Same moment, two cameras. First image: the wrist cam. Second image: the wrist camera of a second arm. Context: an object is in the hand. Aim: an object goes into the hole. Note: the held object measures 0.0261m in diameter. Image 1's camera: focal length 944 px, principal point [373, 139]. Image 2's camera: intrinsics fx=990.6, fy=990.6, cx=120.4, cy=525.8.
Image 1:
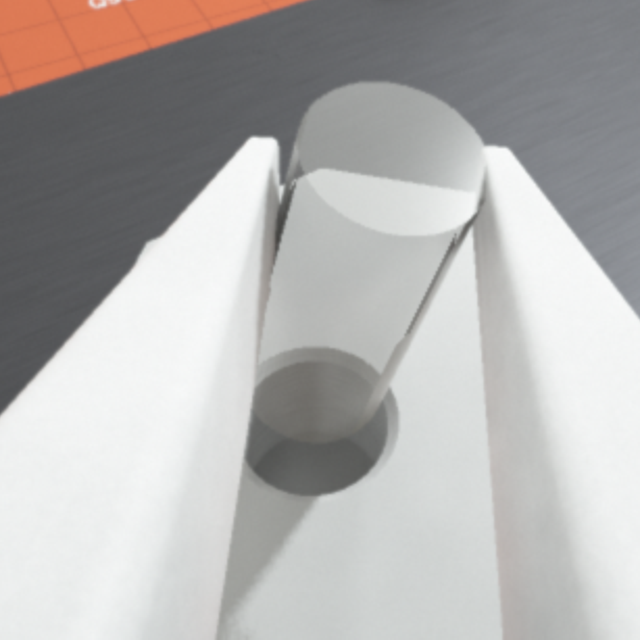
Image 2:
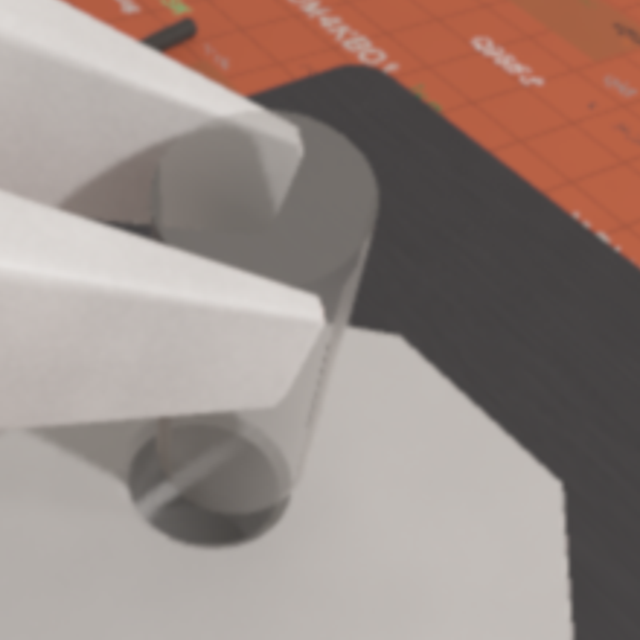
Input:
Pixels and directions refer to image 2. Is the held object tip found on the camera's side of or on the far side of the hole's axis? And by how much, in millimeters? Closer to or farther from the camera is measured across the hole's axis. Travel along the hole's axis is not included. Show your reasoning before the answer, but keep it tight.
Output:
Image 2: leading end at [233, 447], hole at [204, 476]
Image 1: leading end at [312, 374], hole at [313, 418]
Let g be the gap along the axis, d the offset away from image 2's camera, and s the offset to the right in image 2
s ≈ 3.8 mm
In image 2 it looks 5.8 mm out along the axis: 0.62 g + 0.78 d - 0.01 s = 5.8
In image 1 it looks 0.0 mm across the axis (right is positive): -0.96 d + 0.29 s = 0.0
Solving: g = 8.0 mm, d = 1.1 mm
=> far side, 1.1 mm
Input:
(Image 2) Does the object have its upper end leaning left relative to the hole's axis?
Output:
yes
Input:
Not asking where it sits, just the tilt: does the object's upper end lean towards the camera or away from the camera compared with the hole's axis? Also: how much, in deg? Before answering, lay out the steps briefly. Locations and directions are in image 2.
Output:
Leading end at [233, 447]
50 mm back along its center line: [255, 260]
If it were straight, that would be at [288, 205]
The difference has a component of 53.0 px towards the camera
At about 5.0 px/mm, that's 53.0 / 5.0 = 10.6 mm
Its upper end leans asin(10.6 / 50) = 12° that way, so its leading end points away from the camera
=> towards, 12°
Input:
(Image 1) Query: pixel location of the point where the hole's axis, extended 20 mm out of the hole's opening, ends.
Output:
[311, 354]
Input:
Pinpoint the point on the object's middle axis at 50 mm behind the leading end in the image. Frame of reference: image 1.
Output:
[375, 207]
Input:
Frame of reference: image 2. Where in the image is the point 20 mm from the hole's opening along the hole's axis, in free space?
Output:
[219, 400]
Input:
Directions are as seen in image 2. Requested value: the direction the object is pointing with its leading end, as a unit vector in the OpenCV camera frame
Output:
[0.05, 0.40, 0.92]
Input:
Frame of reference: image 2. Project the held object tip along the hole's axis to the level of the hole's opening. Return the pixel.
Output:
[226, 475]
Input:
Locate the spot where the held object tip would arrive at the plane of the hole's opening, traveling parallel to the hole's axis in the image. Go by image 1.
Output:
[312, 399]
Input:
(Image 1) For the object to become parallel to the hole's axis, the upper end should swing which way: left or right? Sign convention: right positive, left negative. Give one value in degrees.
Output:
-11
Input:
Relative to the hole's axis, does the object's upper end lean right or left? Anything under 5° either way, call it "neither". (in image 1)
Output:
right
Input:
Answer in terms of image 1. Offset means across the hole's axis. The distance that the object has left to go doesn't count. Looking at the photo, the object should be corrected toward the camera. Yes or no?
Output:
Yes
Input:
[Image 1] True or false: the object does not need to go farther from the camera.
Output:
True
